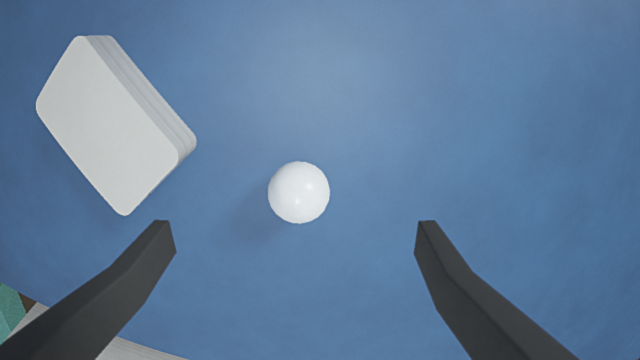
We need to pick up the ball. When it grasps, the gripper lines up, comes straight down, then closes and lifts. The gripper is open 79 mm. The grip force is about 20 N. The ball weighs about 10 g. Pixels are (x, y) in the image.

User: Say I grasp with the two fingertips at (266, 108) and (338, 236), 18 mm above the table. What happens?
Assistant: It's held firmly, and lifts cleanly.
